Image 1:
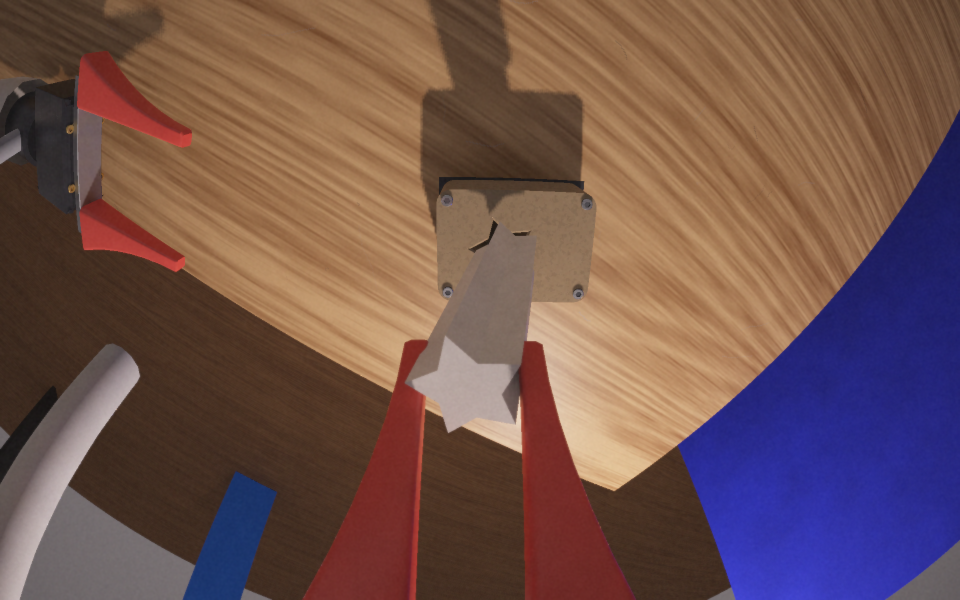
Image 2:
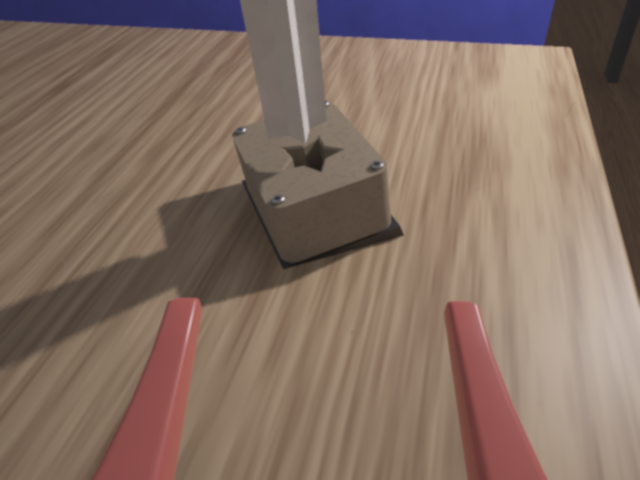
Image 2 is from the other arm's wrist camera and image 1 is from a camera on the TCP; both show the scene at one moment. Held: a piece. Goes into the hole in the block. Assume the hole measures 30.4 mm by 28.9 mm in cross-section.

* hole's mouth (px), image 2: [309, 154]
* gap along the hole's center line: 17.5 mm
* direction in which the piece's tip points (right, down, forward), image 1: [0.17, -0.40, 0.90]
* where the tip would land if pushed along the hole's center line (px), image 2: [300, 154]
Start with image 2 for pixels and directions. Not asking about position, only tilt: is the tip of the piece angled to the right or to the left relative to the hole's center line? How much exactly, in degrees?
3 degrees left
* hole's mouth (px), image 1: [502, 249]
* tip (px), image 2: [294, 124]
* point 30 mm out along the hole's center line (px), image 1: [506, 269]
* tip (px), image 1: [509, 252]
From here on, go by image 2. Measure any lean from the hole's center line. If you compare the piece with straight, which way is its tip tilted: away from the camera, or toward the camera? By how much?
Away from the camera, 9 degrees
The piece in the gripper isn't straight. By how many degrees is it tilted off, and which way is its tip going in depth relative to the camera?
9°, tip away from the camera
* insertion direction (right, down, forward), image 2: [0.14, 0.73, 0.67]
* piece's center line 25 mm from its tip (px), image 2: [287, 79]
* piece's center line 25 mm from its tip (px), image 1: [503, 270]
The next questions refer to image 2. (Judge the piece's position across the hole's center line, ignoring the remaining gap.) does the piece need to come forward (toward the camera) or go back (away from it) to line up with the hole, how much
forward, 1.1 mm
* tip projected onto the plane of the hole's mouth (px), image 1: [506, 241]
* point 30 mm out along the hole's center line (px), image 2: [298, 99]
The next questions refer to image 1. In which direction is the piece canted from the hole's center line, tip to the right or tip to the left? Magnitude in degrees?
9 degrees right
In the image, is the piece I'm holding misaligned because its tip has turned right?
Yes
